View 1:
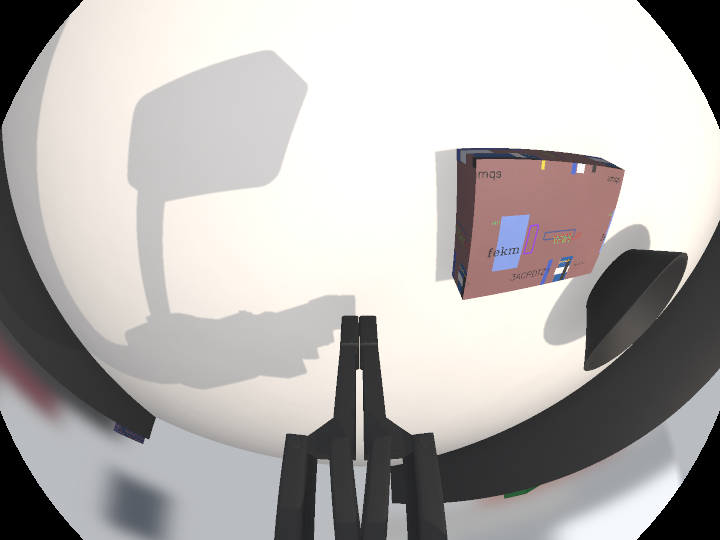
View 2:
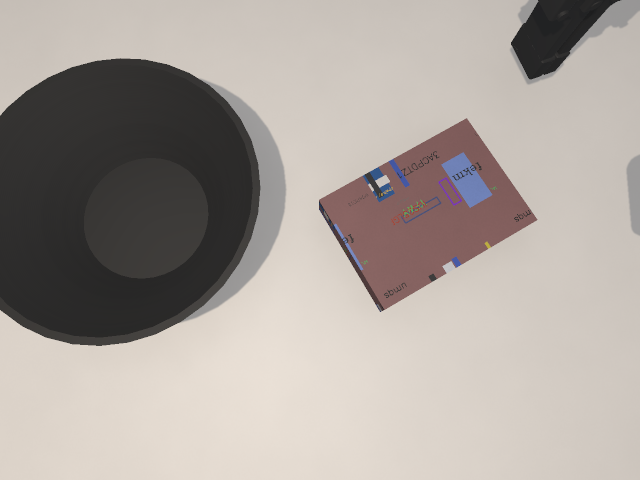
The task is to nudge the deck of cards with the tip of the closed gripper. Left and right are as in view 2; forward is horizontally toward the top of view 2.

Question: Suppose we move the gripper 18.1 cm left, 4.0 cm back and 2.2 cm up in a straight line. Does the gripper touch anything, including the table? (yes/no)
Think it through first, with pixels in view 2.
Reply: Path of the gripper's tip: (532, 56) to (189, 105)
Height above the table: 1.8 cm to 4.0 cm
After 16.0 cm, a finger hits the bowl at (233, 112).
Answer: yes
